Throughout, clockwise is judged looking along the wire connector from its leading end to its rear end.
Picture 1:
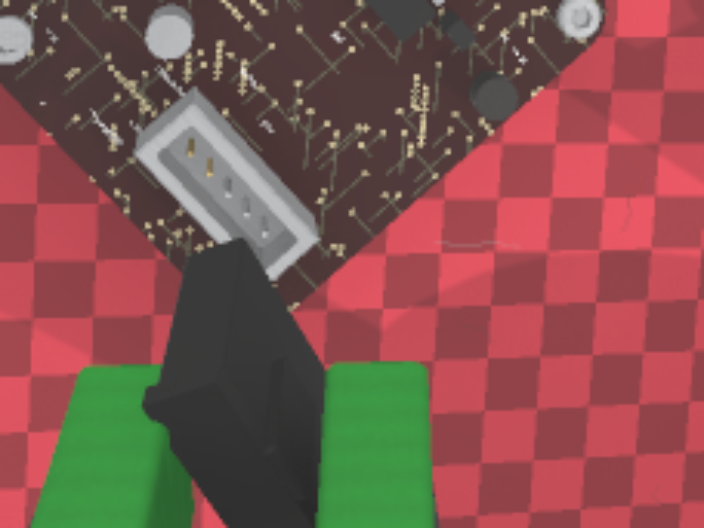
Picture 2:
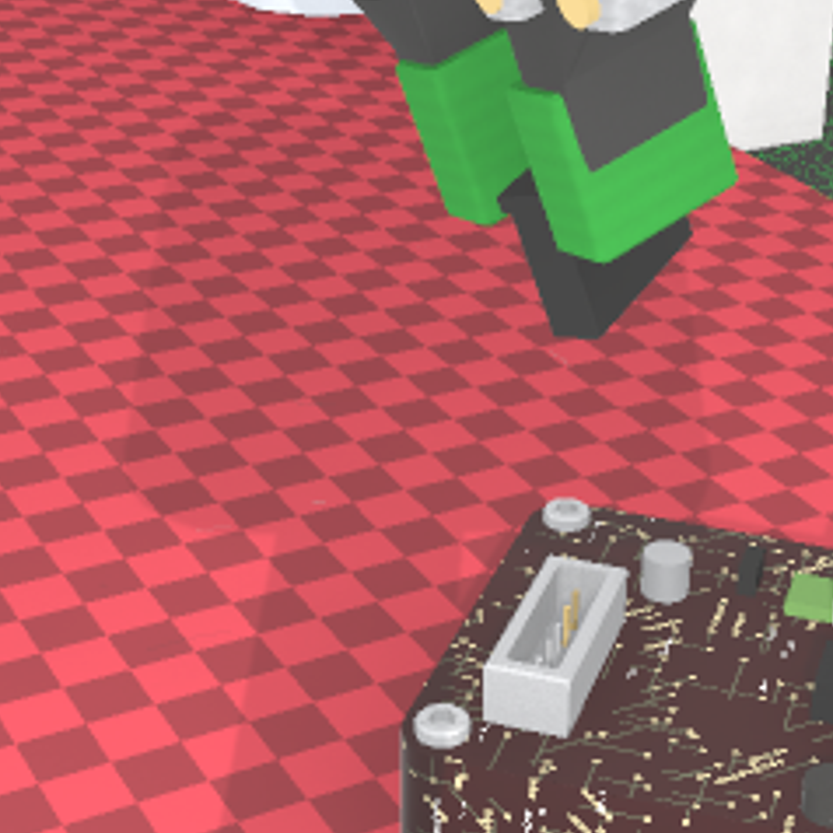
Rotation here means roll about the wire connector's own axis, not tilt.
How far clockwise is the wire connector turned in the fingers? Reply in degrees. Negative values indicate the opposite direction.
23
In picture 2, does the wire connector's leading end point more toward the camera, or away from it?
away
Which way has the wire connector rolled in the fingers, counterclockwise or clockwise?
clockwise
